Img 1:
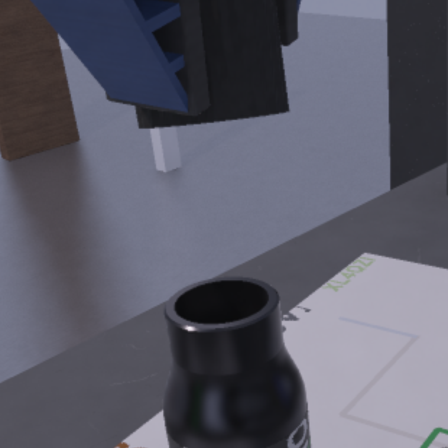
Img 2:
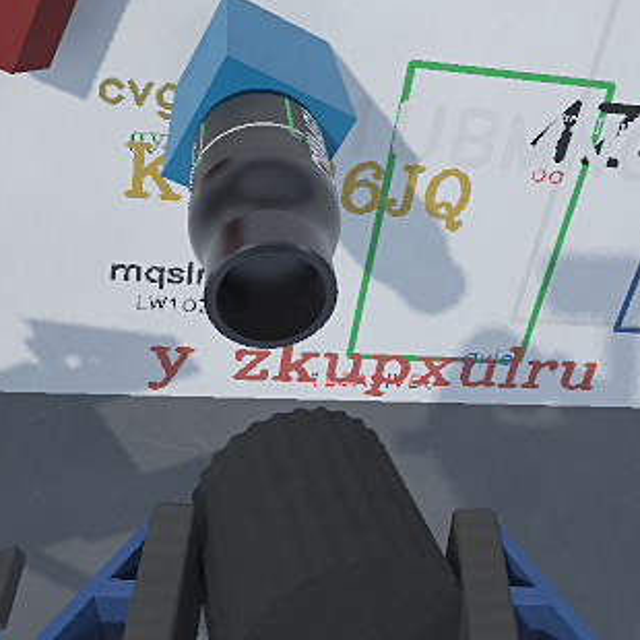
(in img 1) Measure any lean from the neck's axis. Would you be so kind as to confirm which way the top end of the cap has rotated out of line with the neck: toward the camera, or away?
Away
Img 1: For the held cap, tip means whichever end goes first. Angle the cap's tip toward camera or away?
away
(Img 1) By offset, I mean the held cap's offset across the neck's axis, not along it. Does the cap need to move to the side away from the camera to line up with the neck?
Yes
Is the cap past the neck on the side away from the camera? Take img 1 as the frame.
No
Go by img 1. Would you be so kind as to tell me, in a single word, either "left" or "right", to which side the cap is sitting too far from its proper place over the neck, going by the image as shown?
right
